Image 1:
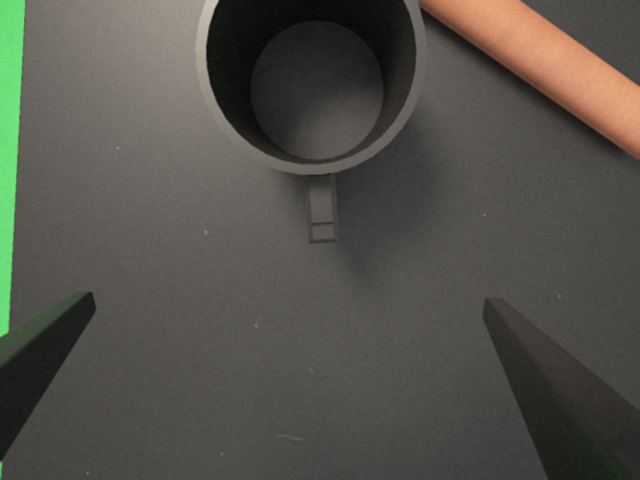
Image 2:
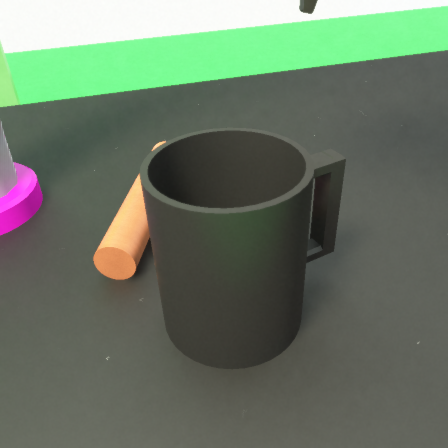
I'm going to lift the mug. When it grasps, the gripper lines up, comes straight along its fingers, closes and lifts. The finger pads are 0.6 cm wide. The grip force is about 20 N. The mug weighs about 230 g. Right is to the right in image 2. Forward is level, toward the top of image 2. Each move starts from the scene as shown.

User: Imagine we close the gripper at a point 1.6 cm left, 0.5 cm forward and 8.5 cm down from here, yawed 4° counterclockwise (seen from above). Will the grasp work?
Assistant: Yes.

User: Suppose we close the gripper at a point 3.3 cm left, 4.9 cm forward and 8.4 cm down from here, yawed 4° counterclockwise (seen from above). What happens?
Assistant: A finger hits the mug on the way in.

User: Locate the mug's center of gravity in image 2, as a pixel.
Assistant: (240, 252)

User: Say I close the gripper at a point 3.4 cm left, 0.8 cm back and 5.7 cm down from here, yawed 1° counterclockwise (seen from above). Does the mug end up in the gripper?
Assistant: No

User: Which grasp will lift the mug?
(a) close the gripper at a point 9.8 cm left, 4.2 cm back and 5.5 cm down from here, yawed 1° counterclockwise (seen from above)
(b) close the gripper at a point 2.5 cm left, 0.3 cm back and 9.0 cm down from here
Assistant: (b)

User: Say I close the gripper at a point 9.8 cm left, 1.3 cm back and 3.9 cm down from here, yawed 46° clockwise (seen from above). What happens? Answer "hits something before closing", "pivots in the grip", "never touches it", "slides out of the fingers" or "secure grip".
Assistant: never touches it

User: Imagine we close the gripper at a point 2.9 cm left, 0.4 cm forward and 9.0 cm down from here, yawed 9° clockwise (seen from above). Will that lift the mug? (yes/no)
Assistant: yes

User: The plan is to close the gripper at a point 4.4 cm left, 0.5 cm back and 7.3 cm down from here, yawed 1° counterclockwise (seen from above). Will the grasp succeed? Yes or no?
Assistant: Yes

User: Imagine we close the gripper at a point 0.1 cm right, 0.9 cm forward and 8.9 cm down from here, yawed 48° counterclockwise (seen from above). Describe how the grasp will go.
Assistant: A finger catches its edge, and pushes it aside.

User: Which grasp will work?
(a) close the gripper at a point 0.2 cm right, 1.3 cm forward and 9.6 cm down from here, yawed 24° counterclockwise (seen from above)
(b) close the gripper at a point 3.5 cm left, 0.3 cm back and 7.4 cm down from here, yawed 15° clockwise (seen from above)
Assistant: (b)
